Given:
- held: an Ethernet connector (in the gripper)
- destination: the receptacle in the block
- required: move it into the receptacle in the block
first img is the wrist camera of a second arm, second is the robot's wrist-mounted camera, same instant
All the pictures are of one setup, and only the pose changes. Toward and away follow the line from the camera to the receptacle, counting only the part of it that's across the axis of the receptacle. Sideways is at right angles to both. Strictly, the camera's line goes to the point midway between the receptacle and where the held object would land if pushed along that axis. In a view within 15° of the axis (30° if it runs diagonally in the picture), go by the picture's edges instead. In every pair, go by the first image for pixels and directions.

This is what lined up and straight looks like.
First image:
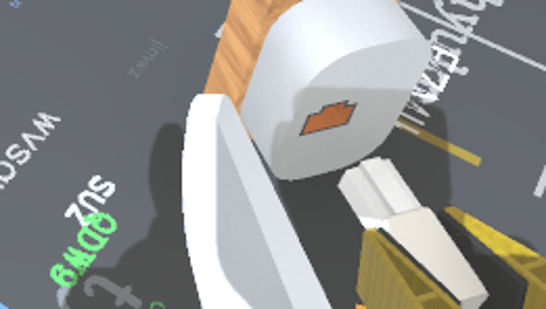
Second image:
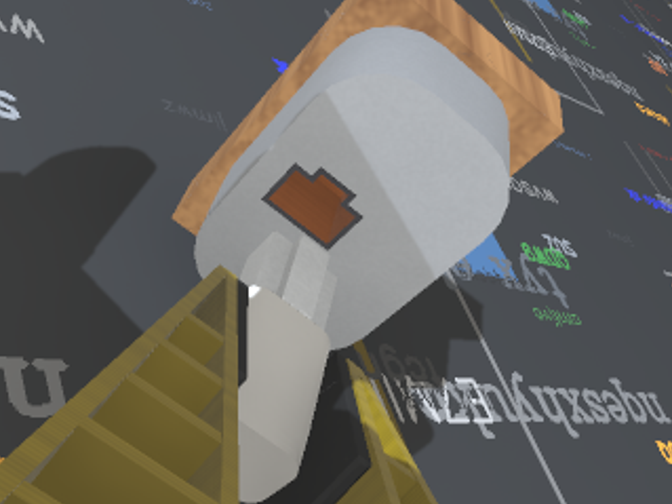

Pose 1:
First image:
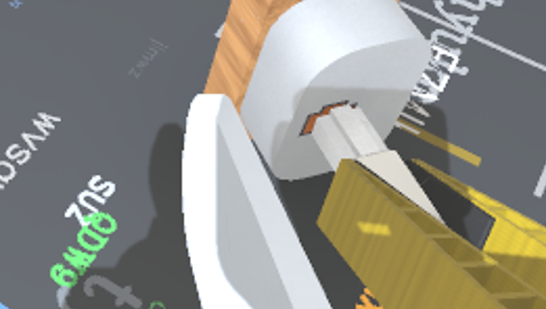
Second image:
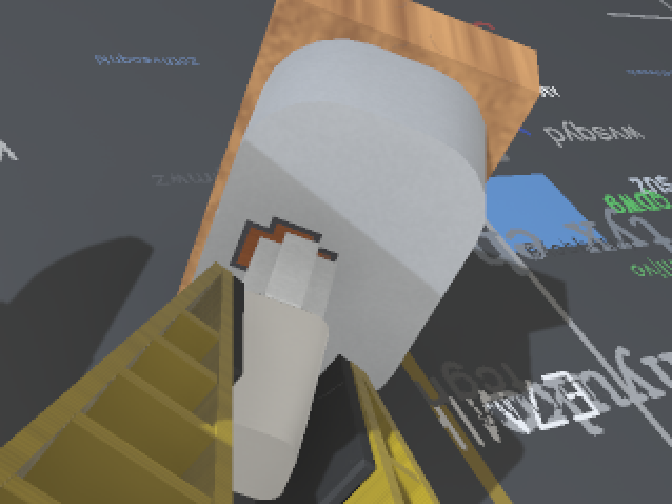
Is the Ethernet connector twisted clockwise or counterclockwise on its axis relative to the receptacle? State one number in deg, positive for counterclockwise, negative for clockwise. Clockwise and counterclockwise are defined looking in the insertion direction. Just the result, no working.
4

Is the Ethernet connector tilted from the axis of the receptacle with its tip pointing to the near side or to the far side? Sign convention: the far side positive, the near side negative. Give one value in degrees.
3

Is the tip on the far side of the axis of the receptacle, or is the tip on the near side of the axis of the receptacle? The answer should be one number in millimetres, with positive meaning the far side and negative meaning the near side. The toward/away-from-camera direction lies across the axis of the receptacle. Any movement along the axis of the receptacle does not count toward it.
1.0

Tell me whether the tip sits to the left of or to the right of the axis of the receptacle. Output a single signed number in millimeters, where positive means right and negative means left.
1.3

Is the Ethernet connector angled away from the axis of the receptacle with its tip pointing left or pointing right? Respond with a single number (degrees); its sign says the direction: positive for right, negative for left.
1

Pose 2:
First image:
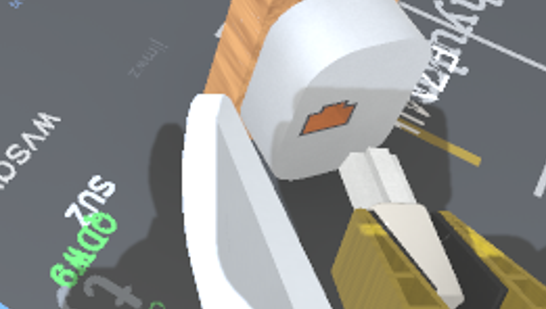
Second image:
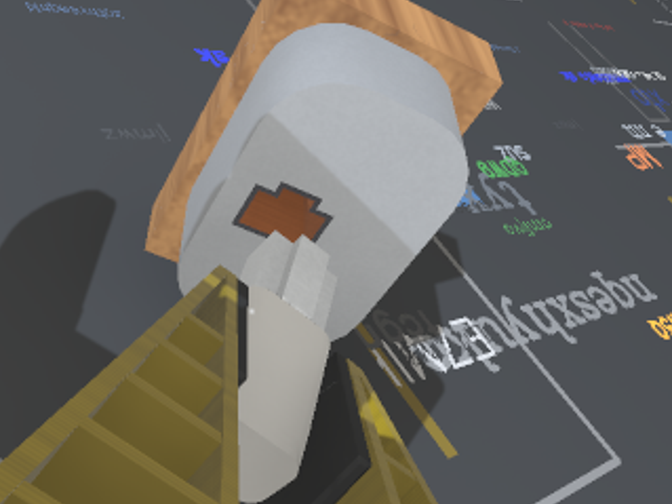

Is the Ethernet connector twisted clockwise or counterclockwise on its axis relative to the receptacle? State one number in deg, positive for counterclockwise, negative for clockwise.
-9

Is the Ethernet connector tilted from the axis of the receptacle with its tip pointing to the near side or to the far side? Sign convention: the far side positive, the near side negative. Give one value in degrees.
7

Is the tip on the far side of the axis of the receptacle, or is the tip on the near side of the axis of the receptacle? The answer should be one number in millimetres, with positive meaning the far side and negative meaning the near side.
-4.0

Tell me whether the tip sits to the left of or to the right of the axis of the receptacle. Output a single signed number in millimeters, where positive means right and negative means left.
2.1

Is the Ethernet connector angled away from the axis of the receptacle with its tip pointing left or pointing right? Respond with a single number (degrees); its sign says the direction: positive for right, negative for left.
10

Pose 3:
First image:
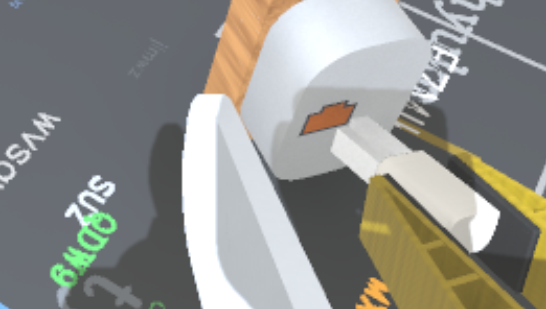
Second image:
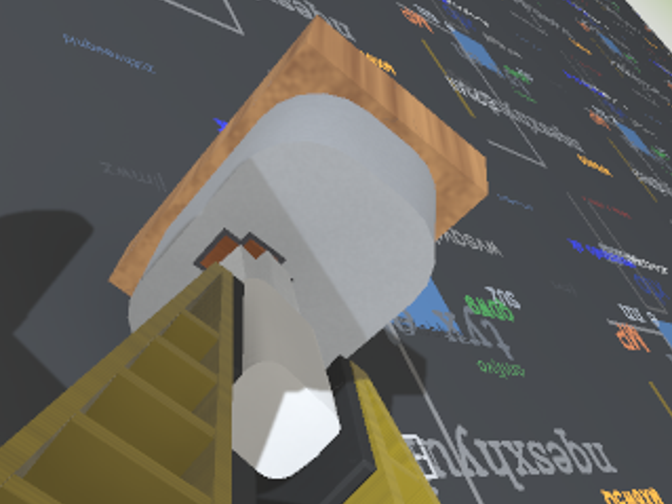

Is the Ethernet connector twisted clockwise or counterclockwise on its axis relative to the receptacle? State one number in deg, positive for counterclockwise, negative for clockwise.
-10

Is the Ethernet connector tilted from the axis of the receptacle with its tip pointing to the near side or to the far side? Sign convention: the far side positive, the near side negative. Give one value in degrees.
11

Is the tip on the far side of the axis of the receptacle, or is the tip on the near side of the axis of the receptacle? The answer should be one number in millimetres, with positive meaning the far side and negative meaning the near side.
-3.8

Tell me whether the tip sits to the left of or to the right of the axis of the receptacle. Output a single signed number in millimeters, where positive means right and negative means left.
2.7

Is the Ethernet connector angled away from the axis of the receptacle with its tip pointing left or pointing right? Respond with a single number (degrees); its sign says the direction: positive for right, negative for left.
-14

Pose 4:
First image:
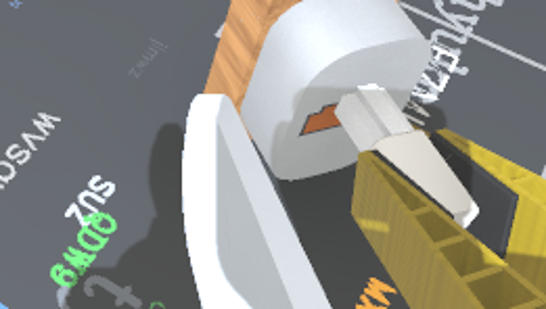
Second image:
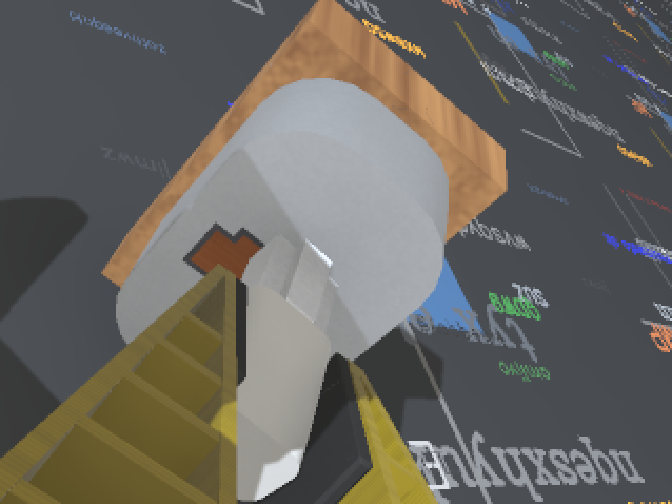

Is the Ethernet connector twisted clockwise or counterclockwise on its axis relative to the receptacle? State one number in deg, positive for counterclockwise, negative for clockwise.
-4

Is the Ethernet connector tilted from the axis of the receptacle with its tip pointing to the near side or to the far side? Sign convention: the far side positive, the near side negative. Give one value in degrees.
0

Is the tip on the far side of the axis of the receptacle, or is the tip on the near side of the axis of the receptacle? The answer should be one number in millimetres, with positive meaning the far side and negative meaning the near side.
-1.6

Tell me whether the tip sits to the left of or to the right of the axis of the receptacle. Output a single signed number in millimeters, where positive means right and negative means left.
8.7

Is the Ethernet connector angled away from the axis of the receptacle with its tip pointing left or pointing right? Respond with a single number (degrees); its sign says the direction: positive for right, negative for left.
0

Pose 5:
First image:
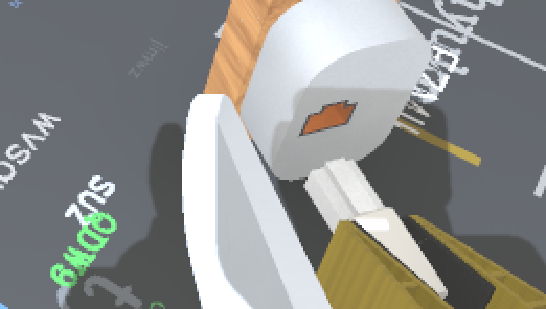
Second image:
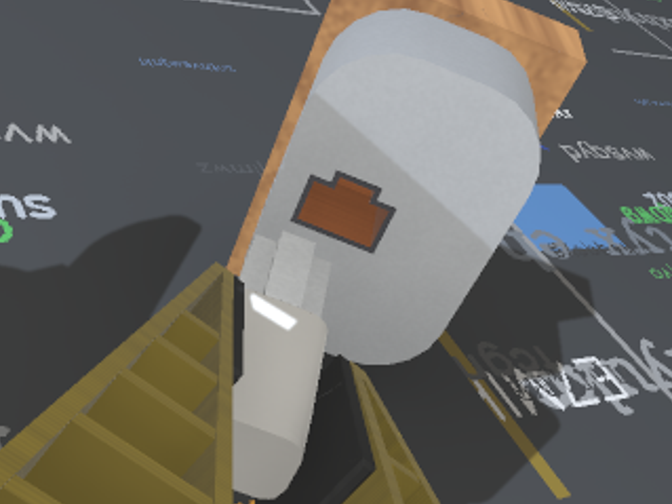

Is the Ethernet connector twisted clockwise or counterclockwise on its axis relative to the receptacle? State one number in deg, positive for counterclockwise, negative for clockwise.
0

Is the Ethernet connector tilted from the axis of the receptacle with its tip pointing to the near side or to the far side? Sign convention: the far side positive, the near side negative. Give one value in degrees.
-1

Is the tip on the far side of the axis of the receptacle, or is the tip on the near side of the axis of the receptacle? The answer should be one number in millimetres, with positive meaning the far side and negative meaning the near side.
0.5

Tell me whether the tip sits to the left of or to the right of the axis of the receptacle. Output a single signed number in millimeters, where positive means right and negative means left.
-7.0

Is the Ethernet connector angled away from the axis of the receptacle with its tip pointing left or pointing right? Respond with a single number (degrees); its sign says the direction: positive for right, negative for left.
0
